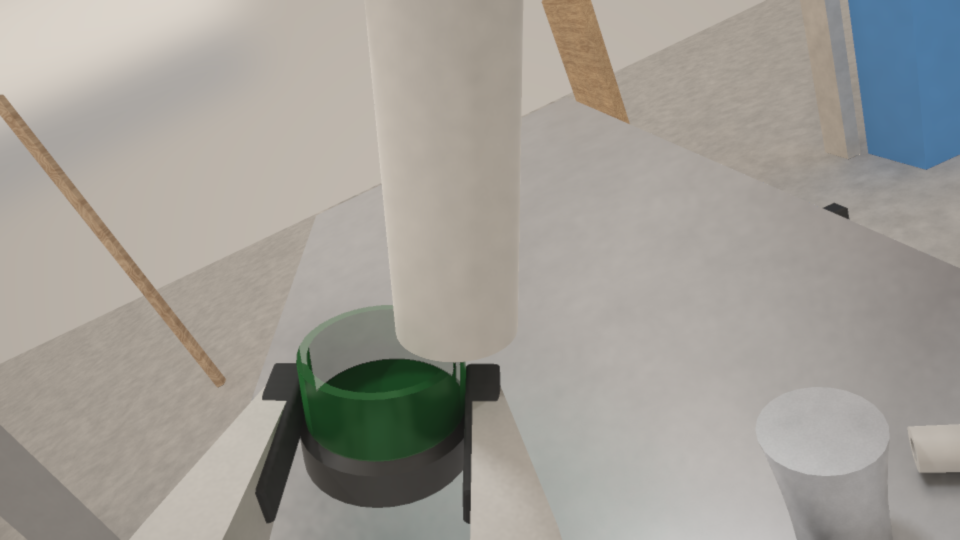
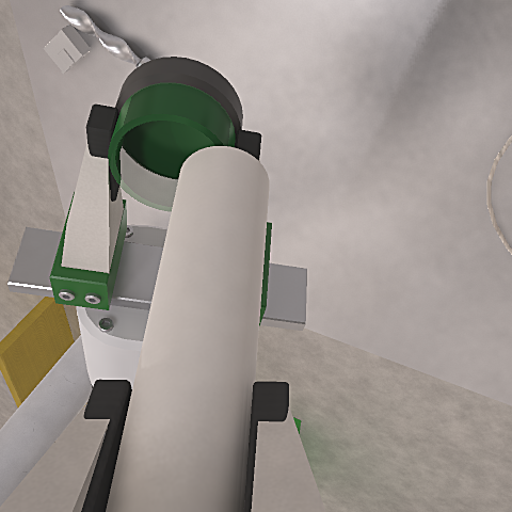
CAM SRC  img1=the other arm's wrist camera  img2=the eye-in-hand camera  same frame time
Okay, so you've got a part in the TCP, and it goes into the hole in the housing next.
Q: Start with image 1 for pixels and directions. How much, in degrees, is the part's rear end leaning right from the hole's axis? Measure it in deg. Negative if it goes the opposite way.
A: -1

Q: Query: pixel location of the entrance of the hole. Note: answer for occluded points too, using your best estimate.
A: (382, 346)

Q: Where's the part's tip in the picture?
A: (456, 326)

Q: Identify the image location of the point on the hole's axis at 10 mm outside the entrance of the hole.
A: (378, 298)

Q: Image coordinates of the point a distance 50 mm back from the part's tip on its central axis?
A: (445, 24)

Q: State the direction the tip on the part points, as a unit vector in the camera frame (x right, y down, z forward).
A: [0.01, 0.89, 0.45]

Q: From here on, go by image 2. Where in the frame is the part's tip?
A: (224, 182)

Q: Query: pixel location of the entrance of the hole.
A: (170, 166)

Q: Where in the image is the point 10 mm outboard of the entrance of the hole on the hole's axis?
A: (164, 193)

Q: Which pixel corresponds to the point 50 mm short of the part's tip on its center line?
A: (199, 353)

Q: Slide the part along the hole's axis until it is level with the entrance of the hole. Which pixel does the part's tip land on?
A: (225, 172)

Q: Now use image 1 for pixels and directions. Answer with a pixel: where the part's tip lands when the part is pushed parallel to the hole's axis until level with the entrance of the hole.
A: (457, 343)
